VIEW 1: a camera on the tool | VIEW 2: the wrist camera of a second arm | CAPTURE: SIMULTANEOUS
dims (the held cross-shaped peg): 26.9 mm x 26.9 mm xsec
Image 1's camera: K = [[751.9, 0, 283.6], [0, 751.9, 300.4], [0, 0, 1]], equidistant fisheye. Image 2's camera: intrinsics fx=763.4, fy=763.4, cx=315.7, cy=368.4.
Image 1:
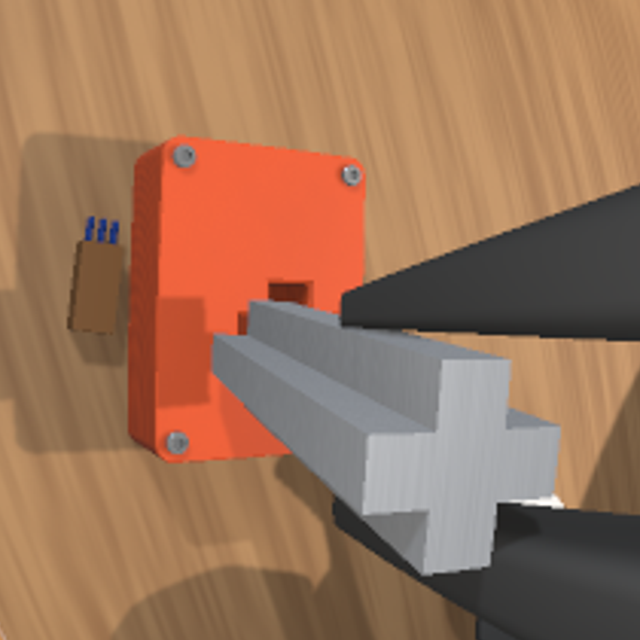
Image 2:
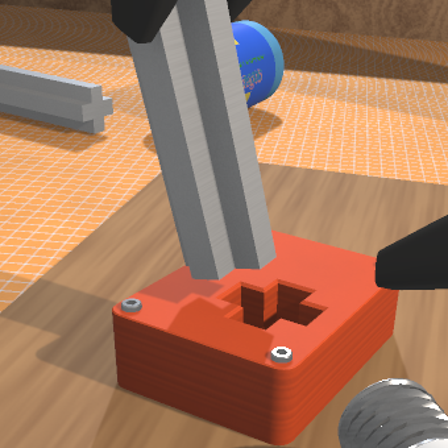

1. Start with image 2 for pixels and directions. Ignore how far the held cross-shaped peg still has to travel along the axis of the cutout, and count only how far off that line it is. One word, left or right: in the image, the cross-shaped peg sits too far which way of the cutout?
left
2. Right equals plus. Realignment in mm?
12.8 mm
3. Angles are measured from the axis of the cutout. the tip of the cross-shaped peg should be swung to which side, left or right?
left
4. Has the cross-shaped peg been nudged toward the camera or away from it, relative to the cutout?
Away from it
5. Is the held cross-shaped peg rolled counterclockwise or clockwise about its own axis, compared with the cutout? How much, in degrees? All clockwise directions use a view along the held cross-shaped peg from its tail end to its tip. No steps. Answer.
0°
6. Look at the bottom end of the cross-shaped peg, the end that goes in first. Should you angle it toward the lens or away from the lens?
away
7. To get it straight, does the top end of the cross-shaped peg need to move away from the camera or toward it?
Toward
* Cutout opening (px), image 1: [289, 338]
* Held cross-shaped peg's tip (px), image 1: [265, 354]
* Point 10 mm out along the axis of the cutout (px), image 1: [307, 340]
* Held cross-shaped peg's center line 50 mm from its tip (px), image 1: [328, 390]
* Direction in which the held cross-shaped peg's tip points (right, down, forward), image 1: [-0.26, -0.07, 0.96]
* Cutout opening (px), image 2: [271, 302]
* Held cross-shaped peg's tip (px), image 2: [230, 261]
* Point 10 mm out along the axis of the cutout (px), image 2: [273, 272]
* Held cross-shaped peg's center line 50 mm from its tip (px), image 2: [191, 88]
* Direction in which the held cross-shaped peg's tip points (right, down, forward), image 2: [0.16, 0.87, 0.47]
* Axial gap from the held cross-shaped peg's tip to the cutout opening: 11.4 mm
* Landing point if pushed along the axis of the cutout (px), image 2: [230, 295]
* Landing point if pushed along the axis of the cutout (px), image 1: [245, 350]
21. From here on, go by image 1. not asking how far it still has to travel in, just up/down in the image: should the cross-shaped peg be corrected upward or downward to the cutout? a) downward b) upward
b
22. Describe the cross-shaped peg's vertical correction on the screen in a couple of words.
Move it up
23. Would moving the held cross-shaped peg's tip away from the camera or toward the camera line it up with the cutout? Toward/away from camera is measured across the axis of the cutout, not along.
Away
